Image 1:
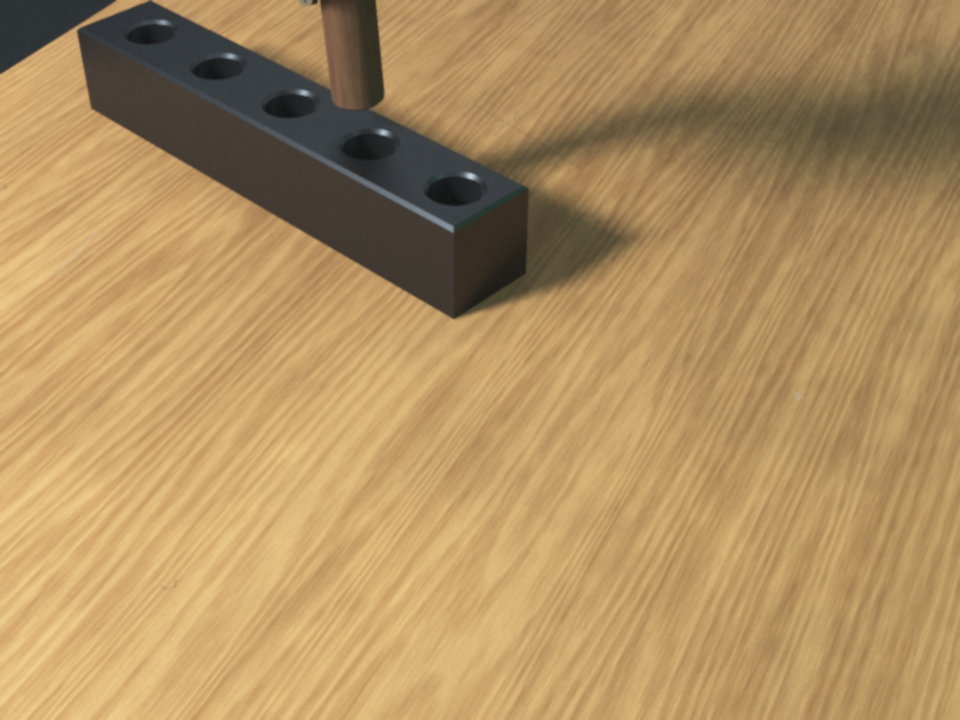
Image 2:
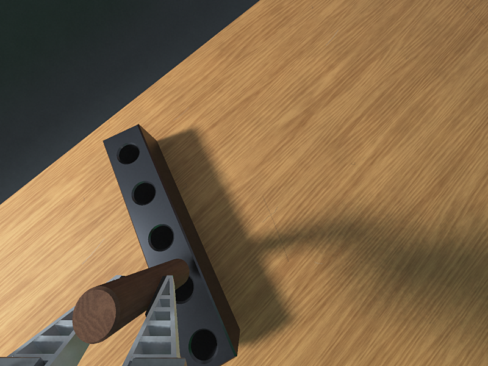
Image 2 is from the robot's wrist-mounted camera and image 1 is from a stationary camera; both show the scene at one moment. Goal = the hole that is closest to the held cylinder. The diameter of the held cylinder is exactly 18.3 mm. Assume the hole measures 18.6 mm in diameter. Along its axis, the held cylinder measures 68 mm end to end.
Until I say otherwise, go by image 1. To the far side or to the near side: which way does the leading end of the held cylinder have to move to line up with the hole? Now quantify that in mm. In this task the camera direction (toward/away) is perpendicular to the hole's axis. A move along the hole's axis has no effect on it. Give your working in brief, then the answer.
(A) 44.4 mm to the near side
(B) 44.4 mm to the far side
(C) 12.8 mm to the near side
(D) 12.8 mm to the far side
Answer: Image 1: tip at x=358, y=98, hole at x=369, y=144
Image 2: tip at x=177, y=272, hole at x=180, y=288
Let g be the gap along the axis, d the offset away from image 1's camera, and s the offset to the right in image 1
s ≈ -3.0 mm
In image 1 it looks 15.6 mm out along the axis: 0.86 g + 0.51 d = 15.6
In image 2 it looks -3.5 mm out along the axis: 0.41 g - 0.74 d - 0.54 s = -3.5
Solving: g = 10.6 mm, d = 12.8 mm
So: C
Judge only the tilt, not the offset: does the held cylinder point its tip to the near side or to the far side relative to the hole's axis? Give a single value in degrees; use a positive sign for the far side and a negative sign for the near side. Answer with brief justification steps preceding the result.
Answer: Tip at x=358, y=98
30 mm back along its center line: x=349, y=19
If it were straight, that would be at x=354, y=18
The difference has a component of 0.4 px to the near side
At about 1.34 px/mm, that's 0.4 / 1.34 = 0.3 mm
Its tail end leans asin(0.3 / 30) = 1° that way, so its tip points to the far side
So: 1
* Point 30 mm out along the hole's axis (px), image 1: x=365, y=65
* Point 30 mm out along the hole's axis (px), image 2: x=162, y=303
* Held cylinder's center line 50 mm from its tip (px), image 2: x=129, y=297
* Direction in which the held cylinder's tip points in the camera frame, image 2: [0.09, 0.24, 0.97]
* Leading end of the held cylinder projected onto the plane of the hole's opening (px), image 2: x=182, y=269
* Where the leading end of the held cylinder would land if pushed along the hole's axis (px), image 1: x=360, y=125
